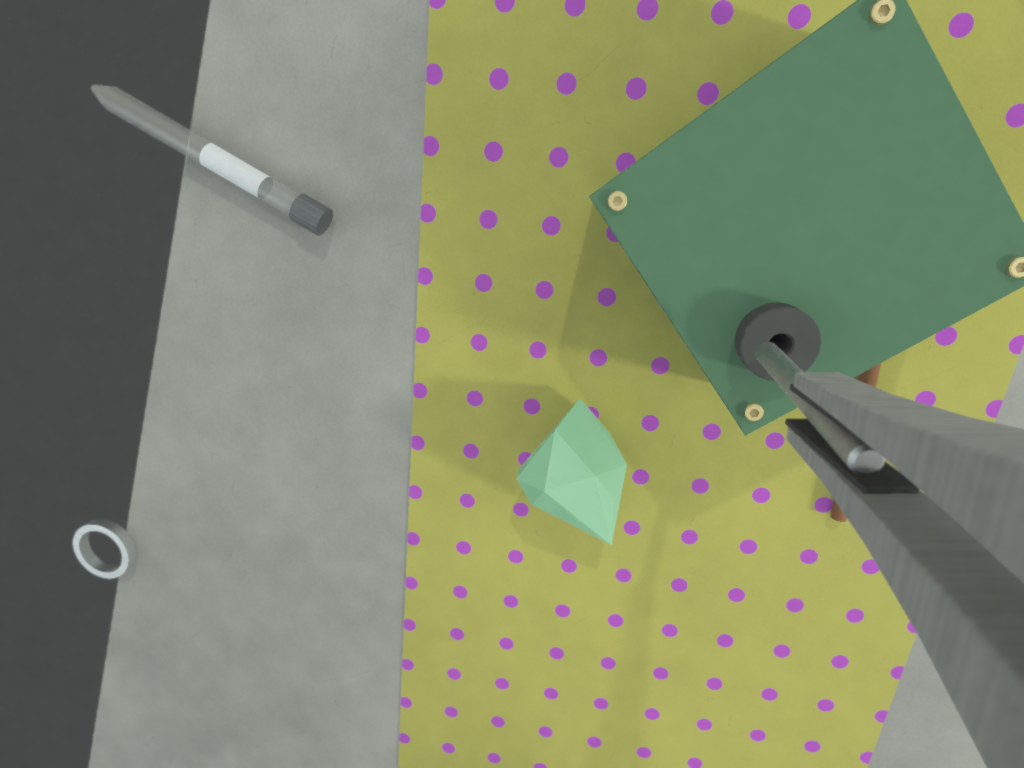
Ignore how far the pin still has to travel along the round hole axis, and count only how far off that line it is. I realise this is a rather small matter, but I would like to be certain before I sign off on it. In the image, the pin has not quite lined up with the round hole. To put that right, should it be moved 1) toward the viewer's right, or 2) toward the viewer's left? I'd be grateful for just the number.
1
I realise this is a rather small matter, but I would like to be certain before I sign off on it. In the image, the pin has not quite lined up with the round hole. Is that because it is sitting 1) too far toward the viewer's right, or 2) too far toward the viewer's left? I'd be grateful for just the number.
2
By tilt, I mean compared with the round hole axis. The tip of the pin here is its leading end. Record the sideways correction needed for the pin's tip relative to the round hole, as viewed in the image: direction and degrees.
Right, 2°
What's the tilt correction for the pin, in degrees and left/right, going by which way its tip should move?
2° right
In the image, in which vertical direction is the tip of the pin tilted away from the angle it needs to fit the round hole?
Up
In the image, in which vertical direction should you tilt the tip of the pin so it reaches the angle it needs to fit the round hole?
Down
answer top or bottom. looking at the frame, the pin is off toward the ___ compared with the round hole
bottom
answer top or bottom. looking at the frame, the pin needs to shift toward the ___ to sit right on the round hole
top
